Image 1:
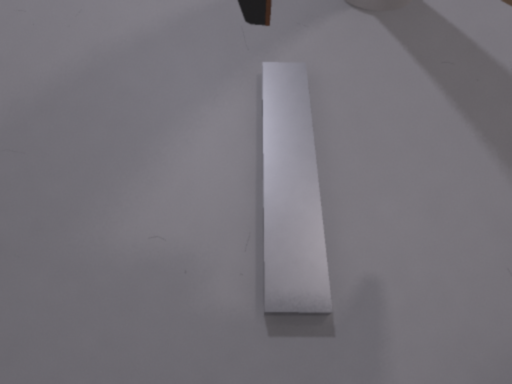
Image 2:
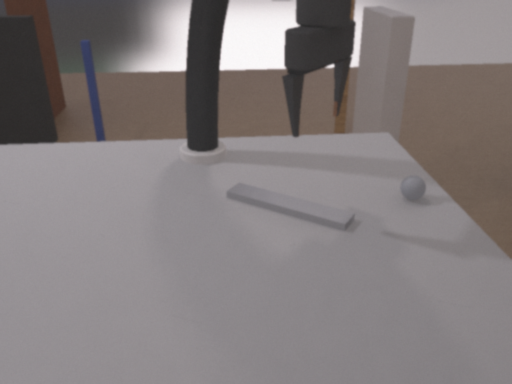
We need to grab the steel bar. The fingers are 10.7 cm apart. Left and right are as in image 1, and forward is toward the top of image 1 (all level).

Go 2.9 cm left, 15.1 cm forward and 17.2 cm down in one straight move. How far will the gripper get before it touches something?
About 17.5 cm
